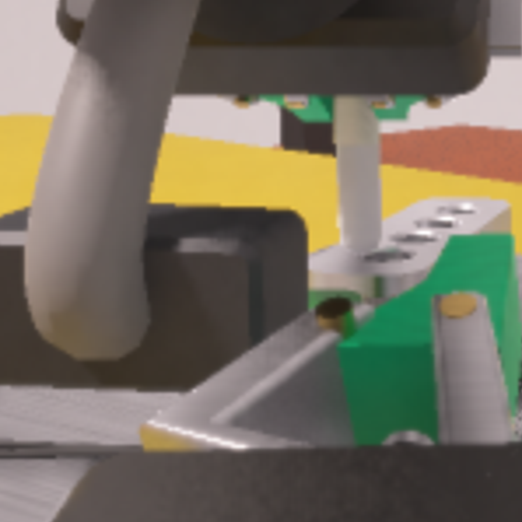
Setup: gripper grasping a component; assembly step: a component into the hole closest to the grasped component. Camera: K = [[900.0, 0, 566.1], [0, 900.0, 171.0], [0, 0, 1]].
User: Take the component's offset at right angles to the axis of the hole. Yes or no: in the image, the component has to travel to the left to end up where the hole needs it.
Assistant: No
